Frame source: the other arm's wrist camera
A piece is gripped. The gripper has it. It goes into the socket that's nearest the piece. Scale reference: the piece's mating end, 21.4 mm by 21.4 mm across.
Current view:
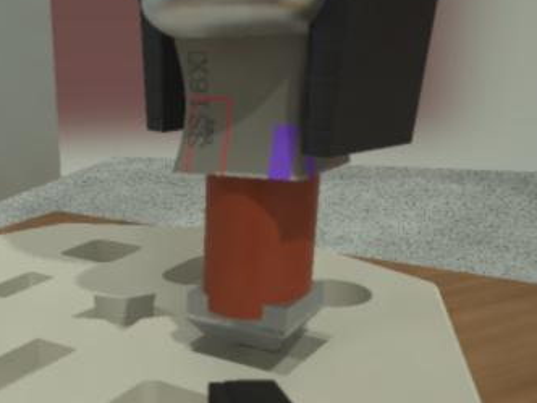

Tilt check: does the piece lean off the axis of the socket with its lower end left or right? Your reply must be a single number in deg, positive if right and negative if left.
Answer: -1

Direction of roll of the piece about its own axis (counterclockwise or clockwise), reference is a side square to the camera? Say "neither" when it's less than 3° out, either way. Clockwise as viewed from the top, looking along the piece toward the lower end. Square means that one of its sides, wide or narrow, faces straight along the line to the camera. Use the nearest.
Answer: Clockwise

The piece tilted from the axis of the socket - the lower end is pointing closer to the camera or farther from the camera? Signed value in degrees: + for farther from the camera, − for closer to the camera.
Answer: -3

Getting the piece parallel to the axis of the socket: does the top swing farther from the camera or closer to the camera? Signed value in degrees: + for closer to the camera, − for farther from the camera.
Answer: 3

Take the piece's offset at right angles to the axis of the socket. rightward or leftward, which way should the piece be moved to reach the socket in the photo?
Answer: rightward

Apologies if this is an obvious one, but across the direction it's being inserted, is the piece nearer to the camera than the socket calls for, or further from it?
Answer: nearer

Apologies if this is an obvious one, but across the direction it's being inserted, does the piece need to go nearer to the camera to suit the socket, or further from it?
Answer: further

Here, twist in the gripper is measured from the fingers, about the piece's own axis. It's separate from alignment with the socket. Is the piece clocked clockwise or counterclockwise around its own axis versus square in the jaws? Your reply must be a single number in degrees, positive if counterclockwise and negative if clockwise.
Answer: 24
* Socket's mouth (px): (258, 342)
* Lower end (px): (254, 333)
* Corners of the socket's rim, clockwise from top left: (188, 348), (238, 316), (328, 336), (283, 373)
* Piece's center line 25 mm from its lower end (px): (260, 216)
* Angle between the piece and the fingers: 3°
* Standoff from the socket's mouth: 2.6 mm
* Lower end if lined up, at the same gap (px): (259, 330)
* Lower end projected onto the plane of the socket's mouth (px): (253, 344)
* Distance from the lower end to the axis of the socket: 1.9 mm
